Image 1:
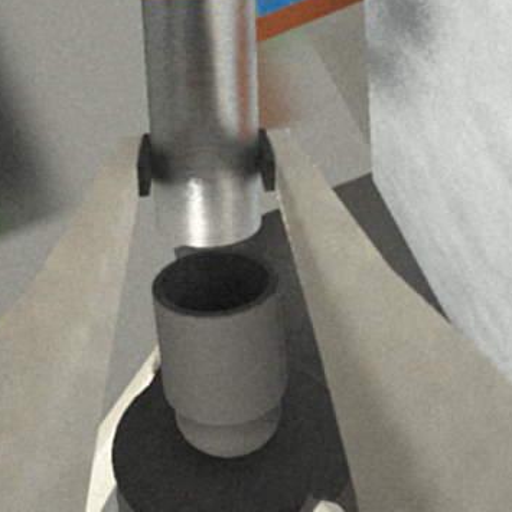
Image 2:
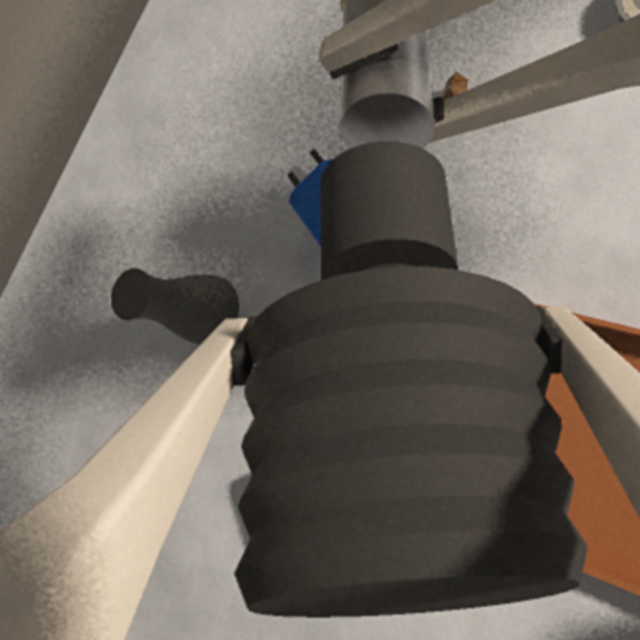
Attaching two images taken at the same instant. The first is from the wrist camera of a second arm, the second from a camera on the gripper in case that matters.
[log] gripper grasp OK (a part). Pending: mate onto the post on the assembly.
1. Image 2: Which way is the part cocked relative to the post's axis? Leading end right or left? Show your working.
Leading end at (383, 183)
50 mm back along its center line: (398, 396)
If it were straight, that would be at (388, 392)
The difference has a component of 10.7 px right
At about 5.47 px/mm, that's 10.7 / 5.47 = 2.0 mm
Its tail end leans asin(2.0 / 50) = 2° that way, so its leading end points left
So: Left
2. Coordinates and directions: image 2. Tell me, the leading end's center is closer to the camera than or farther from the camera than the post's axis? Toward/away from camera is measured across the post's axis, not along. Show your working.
Image 2: leading end at (383, 183), post at (387, 129)
Image 1: leading end at (214, 280), post at (208, 220)
Let g be the gap along the axis, d the offset away from image 2's camera, and s the offset to the right in image 2
s ≈ -1.3 mm
In image 2 it looks 11.7 mm out along the axis: 0.7 g + 0.72 d = 11.7
In image 1 it looks 12.7 mm out along the axis: 0.9 g - 0.21 d + 0.39 s = 12.7
Solving: g = 15.1 mm, d = 1.6 mm
So: Farther
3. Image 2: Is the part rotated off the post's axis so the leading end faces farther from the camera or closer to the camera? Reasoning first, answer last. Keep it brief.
Leading end at (383, 183)
50 mm back along its center line: (398, 396)
If it were straight, that would be at (388, 392)
The difference has a component of 4.3 px farther from the camera
At about 2.2 px/mm, that's 4.3 / 2.2 = 2.0 mm
Its tail end leans asin(2.0 / 50) = 2° that way, so its leading end points closer to the camera
So: Closer
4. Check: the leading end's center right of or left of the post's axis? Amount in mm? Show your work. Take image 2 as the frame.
Leading end at (383, 183), post at (387, 129)
Gap along the axis ≈ 15.1 mm
Pushed straight on, it lands at (381, 134)
Its miss has a component of 5.4 px left
Scale that way ≈ 4.24 px/mm
Offset = 5.4 / 4.24 = 1.3 mm
So: 1.3 mm left
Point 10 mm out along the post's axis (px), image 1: (210, 263)
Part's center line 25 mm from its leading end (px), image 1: (224, 379)
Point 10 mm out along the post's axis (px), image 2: (388, 161)
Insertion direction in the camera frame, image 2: [-0.02, -0.83, 0.56]
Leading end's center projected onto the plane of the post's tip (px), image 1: (211, 216)
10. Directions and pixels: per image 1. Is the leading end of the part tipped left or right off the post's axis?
Left
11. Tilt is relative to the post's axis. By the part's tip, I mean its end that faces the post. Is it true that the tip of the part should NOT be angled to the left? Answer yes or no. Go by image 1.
yes
